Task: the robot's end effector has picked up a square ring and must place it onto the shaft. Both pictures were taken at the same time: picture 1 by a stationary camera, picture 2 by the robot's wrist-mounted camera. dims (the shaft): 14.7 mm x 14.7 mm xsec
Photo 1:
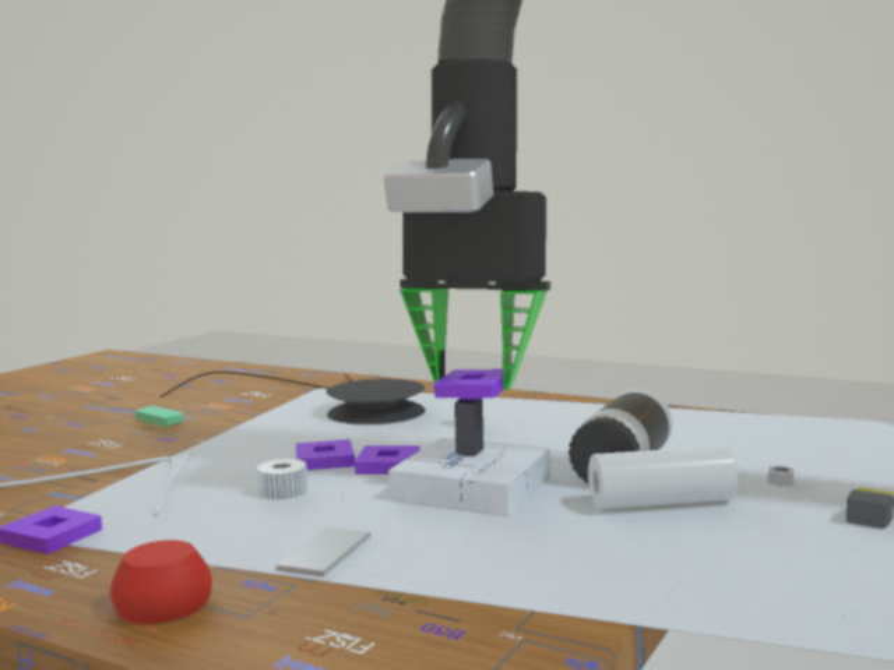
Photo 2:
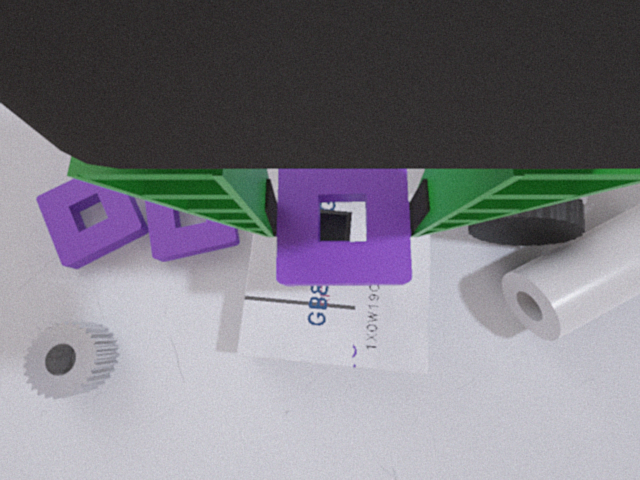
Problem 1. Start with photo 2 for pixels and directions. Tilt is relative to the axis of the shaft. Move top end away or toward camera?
away

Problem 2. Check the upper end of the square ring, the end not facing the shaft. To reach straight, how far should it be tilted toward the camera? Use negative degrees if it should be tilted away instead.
-3°

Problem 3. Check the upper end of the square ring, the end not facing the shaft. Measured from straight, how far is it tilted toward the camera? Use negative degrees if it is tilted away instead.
3°

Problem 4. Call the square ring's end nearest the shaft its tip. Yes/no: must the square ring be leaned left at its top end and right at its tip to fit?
no

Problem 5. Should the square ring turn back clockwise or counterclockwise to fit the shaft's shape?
clockwise

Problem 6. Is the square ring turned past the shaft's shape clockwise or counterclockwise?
counterclockwise

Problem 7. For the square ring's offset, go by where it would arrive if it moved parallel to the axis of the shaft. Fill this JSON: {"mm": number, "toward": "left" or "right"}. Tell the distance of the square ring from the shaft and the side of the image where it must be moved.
{"mm": 4.0, "toward": "left"}
